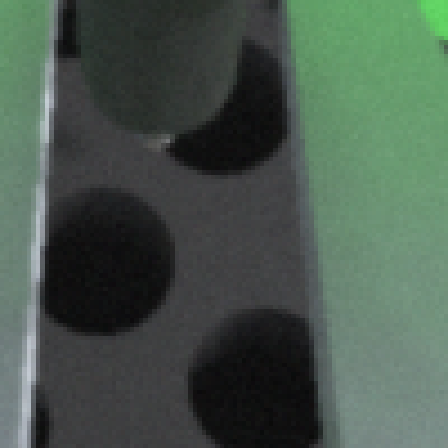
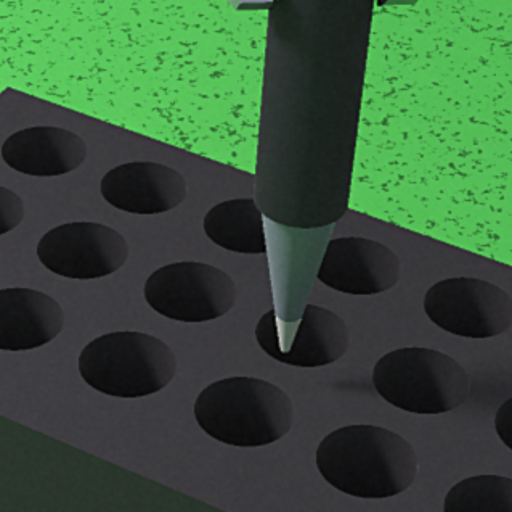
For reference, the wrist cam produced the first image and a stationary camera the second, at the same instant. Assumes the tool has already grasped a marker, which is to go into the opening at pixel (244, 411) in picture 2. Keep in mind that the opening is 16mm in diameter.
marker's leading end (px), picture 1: (154, 143)
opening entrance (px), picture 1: (220, 103)
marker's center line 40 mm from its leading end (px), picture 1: (160, 28)
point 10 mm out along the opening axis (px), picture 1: (224, 78)
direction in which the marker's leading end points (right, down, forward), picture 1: [-0.02, 0.34, 0.94]
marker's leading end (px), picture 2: (285, 349)
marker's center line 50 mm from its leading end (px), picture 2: (313, 82)
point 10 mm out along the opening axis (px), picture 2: (248, 364)
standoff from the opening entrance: 7.0 mm
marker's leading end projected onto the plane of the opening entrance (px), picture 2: (281, 381)
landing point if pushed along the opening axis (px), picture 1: (154, 159)

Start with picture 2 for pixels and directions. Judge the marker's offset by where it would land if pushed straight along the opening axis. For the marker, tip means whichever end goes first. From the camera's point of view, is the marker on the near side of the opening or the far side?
The far side.

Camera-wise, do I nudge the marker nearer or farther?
nearer

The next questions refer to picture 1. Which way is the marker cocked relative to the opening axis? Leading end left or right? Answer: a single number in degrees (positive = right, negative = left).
0
